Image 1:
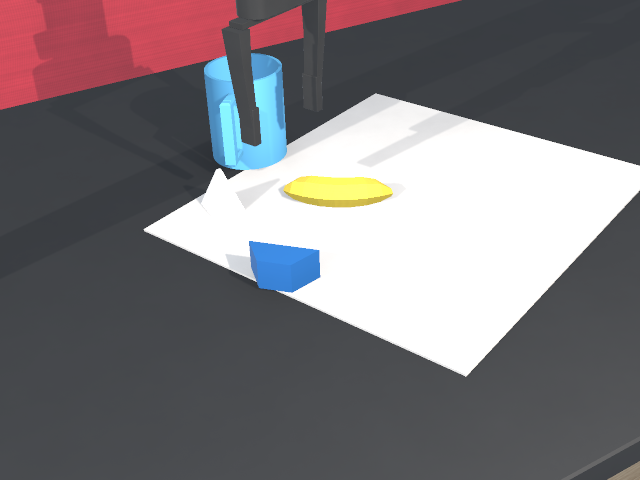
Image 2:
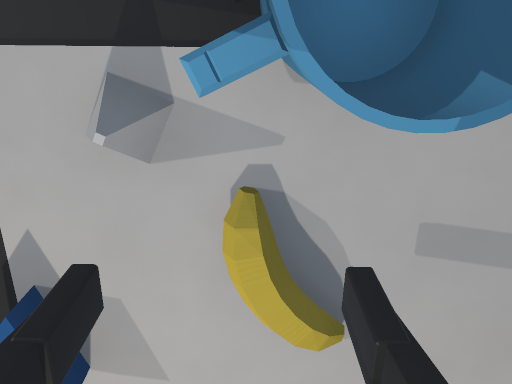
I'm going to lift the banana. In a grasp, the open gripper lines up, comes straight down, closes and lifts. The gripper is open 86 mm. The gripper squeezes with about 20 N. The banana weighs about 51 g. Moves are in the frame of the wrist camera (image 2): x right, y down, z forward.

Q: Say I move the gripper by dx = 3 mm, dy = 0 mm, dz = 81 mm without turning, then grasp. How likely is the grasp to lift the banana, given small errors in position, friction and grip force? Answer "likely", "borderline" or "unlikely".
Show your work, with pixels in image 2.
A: Open fingertips: (161, 252) and (316, 254)
Their height above the table: 9 mm
Way in: clear.
The fingers overlap it by 18 mm from their tips.
Width at the pads: 36 mm
Once gripped, the pads press on it about 5° from head-on.
Weight: about 51 g
Center of mass: (275, 286), 23 mm horizontally from the middle of where it's gripped
The pads can hold that.
Answer: likely
